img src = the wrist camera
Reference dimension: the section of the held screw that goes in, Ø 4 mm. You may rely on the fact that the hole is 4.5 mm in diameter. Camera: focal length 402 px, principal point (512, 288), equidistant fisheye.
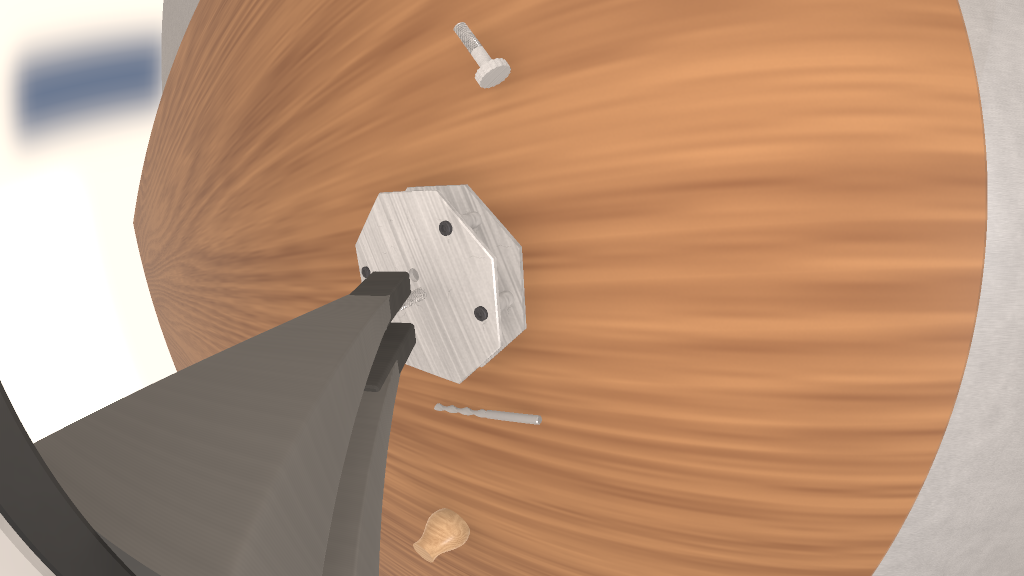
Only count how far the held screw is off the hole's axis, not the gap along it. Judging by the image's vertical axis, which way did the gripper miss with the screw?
Down

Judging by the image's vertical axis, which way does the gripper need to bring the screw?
Up

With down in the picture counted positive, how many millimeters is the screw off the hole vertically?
6 mm

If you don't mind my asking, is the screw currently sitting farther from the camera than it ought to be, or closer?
closer

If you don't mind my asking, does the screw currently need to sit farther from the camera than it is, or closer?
farther

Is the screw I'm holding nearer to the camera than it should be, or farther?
It's nearer than it should be.
